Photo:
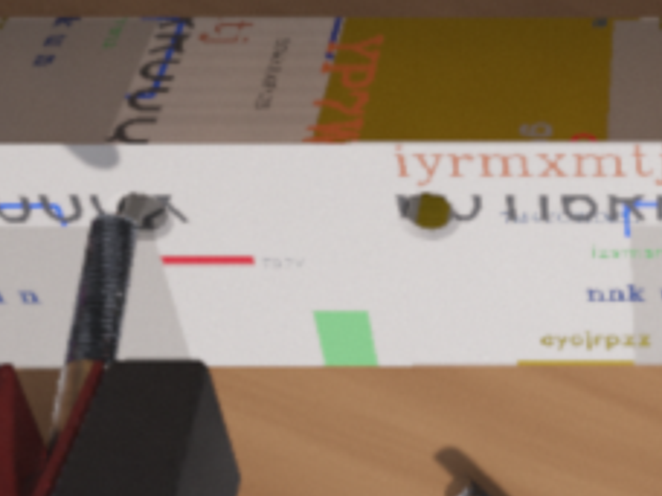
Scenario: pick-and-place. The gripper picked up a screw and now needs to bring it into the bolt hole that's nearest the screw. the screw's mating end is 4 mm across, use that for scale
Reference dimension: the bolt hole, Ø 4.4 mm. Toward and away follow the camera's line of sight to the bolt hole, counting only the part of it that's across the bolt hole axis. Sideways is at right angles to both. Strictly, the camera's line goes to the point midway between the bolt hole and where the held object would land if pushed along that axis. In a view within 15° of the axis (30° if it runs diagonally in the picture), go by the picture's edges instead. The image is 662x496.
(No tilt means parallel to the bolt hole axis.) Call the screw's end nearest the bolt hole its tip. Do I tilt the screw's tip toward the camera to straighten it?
No.

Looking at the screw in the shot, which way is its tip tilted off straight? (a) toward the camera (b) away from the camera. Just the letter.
a

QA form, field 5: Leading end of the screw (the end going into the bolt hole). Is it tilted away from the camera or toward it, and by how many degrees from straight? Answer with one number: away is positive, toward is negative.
-10°

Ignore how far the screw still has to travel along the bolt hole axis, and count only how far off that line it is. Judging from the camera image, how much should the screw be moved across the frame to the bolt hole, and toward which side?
1.6 mm toward the right

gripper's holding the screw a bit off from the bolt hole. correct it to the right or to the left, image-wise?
to the right

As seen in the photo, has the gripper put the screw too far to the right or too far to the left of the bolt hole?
It has put it too far to the left.

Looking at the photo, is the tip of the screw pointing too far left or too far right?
It's pointing too far left.

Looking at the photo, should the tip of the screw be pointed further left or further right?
It should be pointed further right.

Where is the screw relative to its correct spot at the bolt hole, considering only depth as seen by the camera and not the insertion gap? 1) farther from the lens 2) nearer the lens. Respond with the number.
2

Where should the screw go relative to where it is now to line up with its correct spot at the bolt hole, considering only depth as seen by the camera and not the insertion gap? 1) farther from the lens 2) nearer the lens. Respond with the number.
1
